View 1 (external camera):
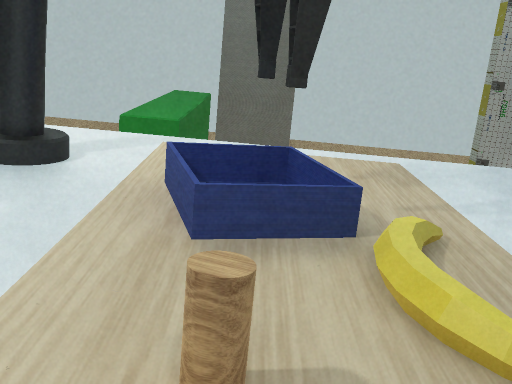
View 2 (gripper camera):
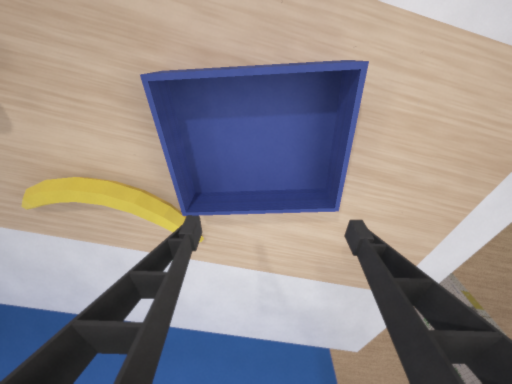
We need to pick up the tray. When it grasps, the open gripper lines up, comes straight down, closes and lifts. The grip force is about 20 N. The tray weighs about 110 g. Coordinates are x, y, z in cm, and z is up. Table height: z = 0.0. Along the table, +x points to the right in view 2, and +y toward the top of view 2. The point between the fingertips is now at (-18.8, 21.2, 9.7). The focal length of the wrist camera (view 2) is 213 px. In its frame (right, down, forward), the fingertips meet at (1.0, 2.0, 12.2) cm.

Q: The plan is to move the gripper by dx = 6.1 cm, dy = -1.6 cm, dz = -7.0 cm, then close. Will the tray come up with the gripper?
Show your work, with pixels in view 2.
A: Open fingertips: (290, 186) and (384, 188)
Their height above the table: 2.8 cm
Way in: clear.
The fingers overlap it by 0.9 cm from their tips.
Width at the pads: 0.4 cm
Once gripped, the pads press on it head-on.
Weight: about 110 g
Center of mass: (256, 143), 7.9 cm horizontally from the middle of where it's gripped
The pads can hold that.
Answer: Yes.

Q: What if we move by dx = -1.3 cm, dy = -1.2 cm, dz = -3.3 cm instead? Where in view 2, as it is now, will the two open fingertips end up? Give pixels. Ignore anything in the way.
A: (196, 205) and (308, 208)

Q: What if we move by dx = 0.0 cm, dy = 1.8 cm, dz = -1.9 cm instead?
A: (204, 180) and (342, 183)

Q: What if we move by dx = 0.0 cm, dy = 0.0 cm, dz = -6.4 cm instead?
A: (219, 172) and (320, 174)
